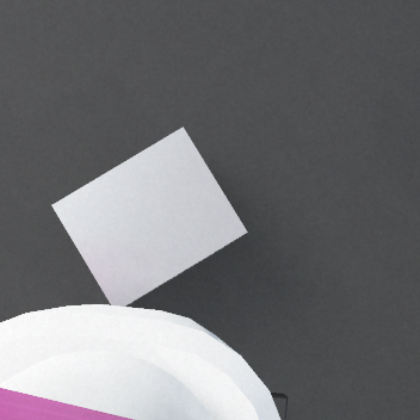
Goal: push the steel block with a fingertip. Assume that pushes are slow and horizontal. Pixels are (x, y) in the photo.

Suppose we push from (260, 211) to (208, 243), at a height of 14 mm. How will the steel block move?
It slides, and turns clockwise by about 20° (seen from above).
